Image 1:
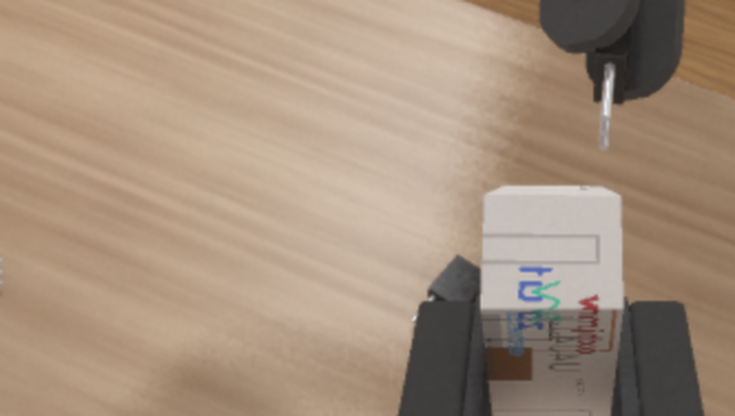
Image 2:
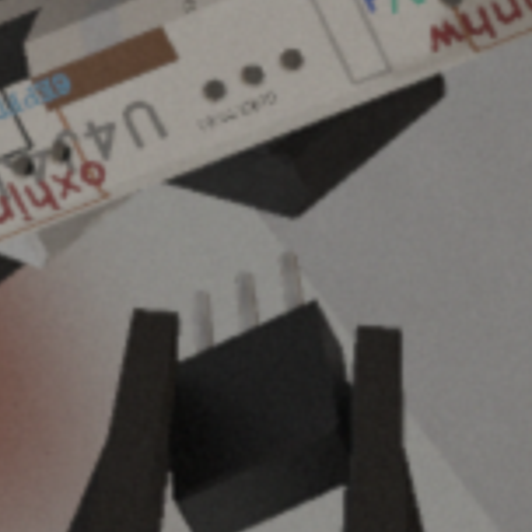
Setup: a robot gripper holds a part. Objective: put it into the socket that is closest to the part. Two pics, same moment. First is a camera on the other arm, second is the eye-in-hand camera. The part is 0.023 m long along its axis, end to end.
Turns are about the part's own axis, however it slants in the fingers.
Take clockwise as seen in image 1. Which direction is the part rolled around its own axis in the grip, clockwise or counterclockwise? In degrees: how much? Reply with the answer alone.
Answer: Clockwise, 28°
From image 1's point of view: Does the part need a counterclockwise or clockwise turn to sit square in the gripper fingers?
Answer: Counterclockwise
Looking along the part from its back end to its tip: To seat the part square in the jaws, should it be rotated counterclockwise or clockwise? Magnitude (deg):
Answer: Clockwise, 28°
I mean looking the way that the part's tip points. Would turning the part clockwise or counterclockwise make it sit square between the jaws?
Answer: Clockwise
